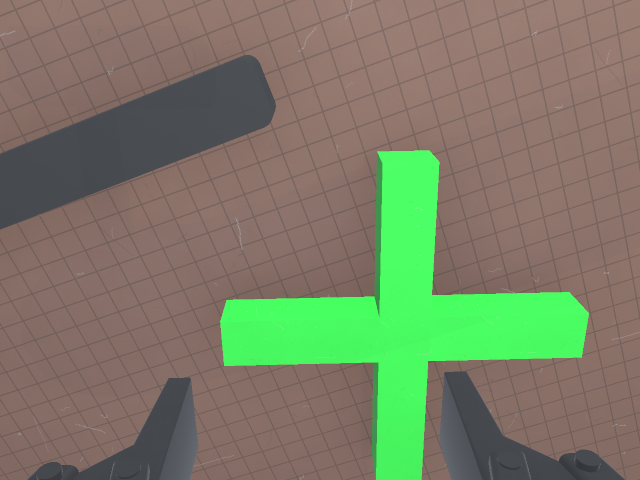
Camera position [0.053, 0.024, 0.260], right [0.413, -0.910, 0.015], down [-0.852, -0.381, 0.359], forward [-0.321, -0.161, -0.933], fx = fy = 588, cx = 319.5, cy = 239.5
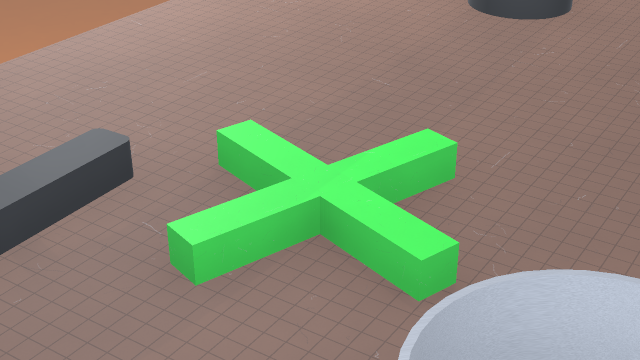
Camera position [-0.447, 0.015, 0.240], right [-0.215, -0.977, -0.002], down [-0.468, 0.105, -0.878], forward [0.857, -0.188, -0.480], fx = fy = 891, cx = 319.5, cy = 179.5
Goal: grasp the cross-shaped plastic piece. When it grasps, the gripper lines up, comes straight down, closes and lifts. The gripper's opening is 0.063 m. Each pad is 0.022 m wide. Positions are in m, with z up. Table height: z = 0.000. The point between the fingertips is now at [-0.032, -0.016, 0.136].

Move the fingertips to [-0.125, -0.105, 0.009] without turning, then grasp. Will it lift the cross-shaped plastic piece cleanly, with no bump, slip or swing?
Yes

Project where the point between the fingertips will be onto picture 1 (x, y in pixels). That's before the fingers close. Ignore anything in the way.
[396, 449]
